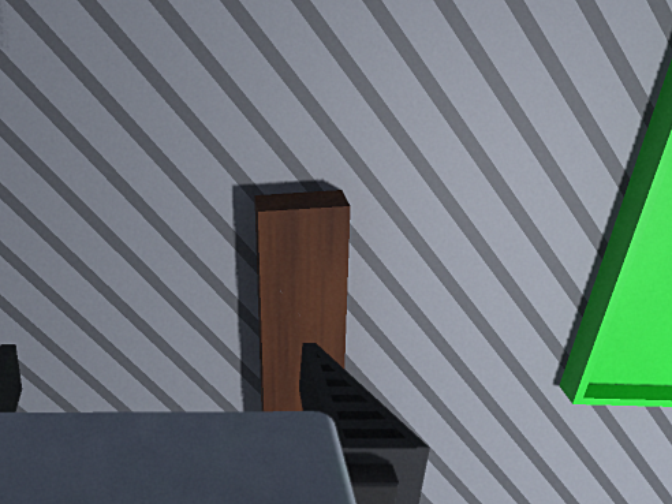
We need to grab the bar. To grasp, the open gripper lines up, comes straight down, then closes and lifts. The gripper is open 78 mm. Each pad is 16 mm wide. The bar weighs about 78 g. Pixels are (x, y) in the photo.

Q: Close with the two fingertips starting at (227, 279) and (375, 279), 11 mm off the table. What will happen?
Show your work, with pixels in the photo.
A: Way in: clear.
The fingers overlap it by 9 mm from their tips.
Width at the pads: 45 mm
Once gripped, the pads press on it head-on.
Weight: about 78 g
Center of mass: (301, 325), 30 mm horizontally from the middle of where it's gripped
The pads can hold that.
Answer: It's held firmly, and lifts cleanly.
